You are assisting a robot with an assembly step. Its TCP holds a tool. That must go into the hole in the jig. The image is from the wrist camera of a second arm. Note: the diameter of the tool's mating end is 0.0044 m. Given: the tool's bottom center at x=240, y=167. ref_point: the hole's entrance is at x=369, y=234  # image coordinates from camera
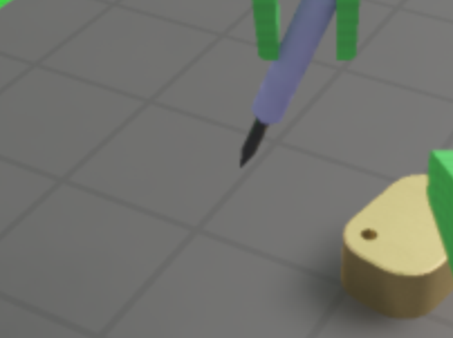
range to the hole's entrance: 33.6 cm
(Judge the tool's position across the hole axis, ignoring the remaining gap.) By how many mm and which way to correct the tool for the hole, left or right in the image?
40 mm right
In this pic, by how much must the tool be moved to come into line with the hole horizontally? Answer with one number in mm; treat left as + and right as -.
-40 mm
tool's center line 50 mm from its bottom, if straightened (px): x=237, y=19
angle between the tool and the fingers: 24 degrees
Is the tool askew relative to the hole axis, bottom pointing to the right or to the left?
left
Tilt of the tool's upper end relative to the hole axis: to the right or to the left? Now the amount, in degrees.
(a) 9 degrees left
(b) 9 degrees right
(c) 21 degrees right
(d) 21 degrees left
c
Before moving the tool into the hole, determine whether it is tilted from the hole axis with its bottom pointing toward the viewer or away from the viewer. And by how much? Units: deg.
away, 1 degree
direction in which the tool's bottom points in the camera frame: [-0.35, 0.68, 0.65]
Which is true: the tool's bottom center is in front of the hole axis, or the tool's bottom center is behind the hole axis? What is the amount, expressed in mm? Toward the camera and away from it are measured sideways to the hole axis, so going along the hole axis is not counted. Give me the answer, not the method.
in front, 3 mm
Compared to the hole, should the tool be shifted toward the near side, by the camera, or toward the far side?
Toward the far side, 3 mm.
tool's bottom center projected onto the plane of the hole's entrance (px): x=242, y=237
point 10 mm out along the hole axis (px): x=371, y=210
